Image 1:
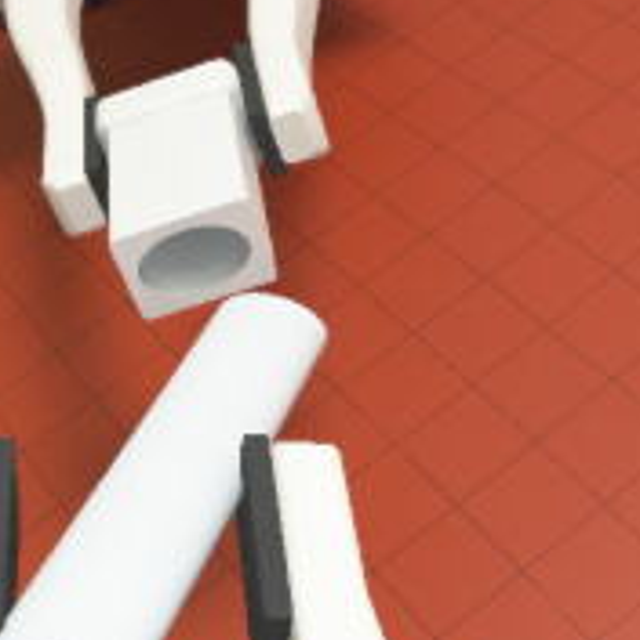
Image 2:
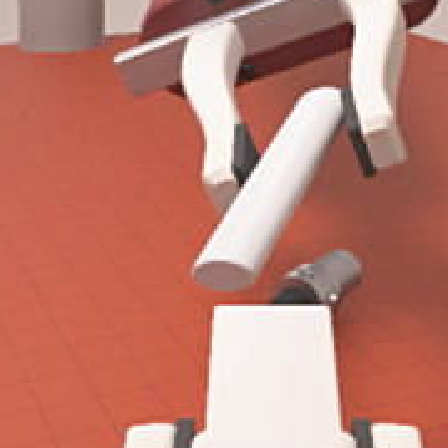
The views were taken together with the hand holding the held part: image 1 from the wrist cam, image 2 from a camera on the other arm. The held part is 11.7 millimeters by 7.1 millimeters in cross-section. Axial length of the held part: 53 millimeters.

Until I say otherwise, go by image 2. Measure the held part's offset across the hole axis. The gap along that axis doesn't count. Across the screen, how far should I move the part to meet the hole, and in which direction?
7.8 mm to the right

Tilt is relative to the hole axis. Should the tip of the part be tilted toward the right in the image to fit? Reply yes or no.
yes

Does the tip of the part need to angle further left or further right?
Further right

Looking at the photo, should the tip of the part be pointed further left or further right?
It should be pointed further right.

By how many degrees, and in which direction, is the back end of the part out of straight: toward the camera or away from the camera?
13°, toward the camera
